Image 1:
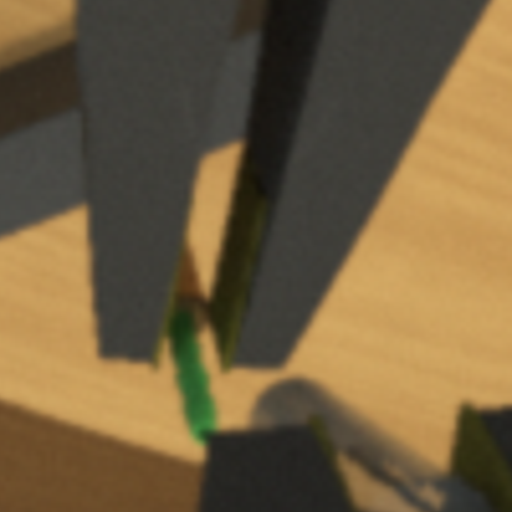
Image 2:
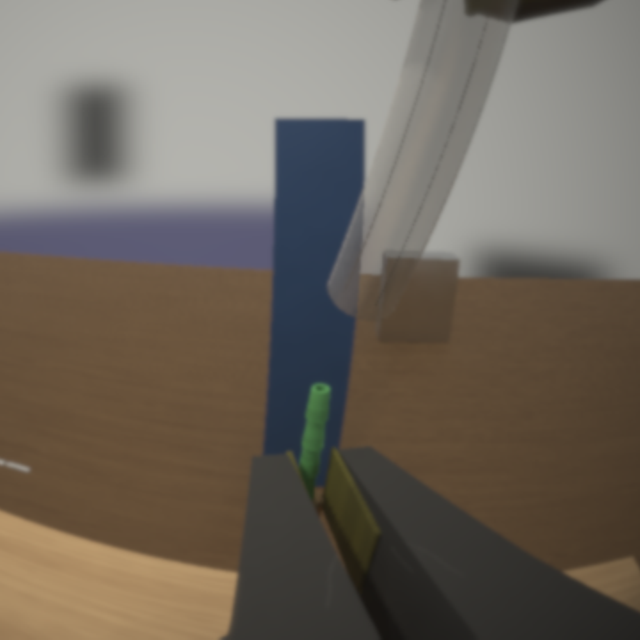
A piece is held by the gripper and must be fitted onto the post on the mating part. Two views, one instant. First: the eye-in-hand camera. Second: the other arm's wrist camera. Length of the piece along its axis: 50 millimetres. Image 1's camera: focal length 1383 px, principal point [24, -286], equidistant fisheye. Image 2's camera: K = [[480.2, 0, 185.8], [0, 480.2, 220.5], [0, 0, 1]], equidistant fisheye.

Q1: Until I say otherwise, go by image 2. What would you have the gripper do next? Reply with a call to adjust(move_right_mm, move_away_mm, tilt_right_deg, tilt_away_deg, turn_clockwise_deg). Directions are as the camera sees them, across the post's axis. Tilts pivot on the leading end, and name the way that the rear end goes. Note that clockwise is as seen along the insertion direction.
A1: adjust(-4.3, 17.5, -15, 22, 0)

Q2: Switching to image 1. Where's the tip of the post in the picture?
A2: [205, 433]

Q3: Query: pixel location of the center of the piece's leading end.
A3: [295, 422]

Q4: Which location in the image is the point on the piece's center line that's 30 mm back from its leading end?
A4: [358, 484]

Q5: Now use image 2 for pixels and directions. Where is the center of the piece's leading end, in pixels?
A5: [360, 296]

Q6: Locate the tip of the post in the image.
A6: [320, 388]

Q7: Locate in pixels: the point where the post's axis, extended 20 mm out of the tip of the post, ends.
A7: [332, 279]

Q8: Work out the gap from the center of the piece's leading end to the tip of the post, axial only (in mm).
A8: 23.0 mm

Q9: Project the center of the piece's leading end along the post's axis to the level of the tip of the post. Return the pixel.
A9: [338, 447]

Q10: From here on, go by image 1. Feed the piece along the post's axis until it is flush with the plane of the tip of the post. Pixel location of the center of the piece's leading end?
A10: [255, 303]
